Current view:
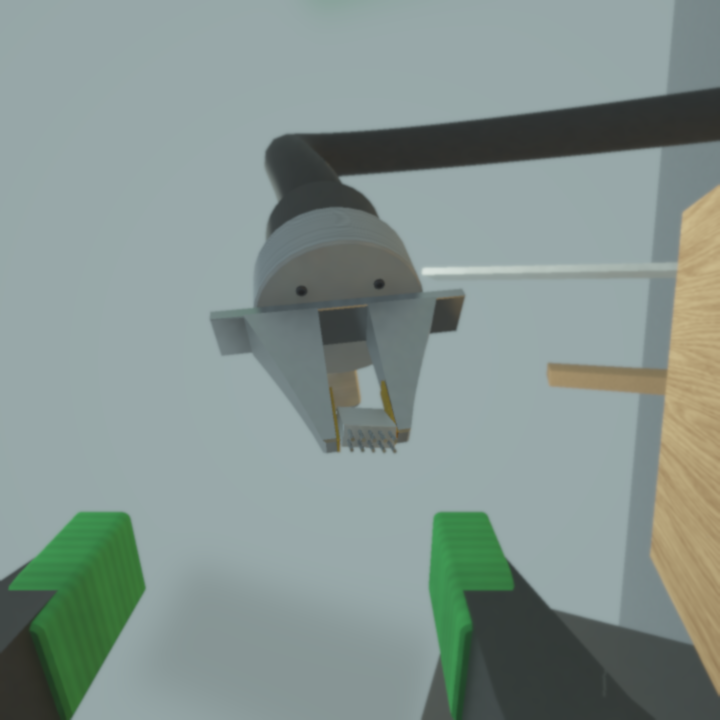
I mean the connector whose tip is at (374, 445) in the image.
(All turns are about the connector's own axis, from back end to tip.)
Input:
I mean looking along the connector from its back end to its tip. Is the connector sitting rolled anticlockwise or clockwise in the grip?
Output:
anticlockwise

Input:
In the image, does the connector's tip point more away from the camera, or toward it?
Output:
toward

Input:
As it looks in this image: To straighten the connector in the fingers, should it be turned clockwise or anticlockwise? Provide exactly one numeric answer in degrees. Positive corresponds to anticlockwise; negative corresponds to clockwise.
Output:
10

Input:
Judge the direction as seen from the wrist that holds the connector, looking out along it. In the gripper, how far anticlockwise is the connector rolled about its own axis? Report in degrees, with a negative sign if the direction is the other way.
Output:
10

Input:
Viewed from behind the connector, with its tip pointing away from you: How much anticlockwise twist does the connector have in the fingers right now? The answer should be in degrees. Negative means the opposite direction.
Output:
10
